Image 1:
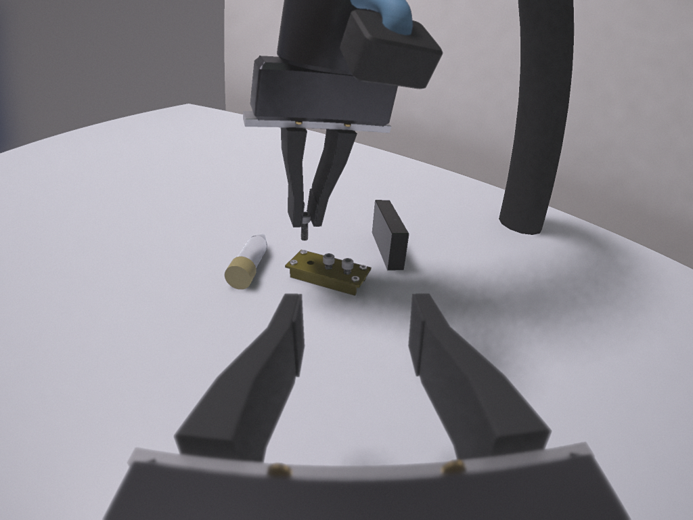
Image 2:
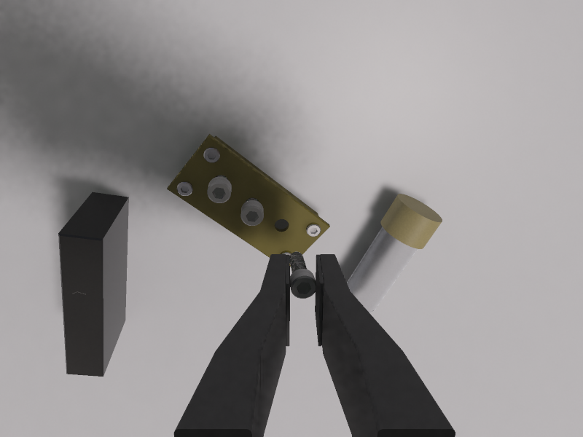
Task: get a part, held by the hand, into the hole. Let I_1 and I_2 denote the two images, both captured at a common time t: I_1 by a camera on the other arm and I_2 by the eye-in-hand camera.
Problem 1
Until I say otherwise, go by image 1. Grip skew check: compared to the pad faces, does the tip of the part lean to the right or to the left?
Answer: right
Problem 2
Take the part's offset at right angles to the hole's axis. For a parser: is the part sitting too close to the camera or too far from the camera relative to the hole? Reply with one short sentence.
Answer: It is too far from the camera.
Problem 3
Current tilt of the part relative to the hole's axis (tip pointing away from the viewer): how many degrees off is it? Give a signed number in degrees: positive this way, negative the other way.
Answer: +6.7
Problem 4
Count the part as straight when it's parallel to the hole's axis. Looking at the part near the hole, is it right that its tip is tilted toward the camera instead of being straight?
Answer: No
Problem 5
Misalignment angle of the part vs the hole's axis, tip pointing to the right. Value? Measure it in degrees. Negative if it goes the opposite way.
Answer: -0.3
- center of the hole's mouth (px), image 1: (310, 262)
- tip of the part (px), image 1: (304, 238)
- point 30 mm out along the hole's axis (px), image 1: (310, 231)
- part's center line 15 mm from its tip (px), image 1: (304, 223)
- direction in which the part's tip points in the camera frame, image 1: [-0.07, 0.78, 0.62]
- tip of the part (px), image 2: (296, 257)
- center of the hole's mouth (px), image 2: (281, 225)
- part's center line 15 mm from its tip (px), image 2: (300, 276)
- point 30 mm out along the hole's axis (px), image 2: (286, 263)
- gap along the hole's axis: 21.7 mm
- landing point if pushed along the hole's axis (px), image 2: (291, 231)
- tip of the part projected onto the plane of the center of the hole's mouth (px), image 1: (304, 261)
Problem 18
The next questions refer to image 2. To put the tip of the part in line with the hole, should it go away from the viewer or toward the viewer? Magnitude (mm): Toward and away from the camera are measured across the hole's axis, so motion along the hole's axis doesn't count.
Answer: 3.8 mm toward
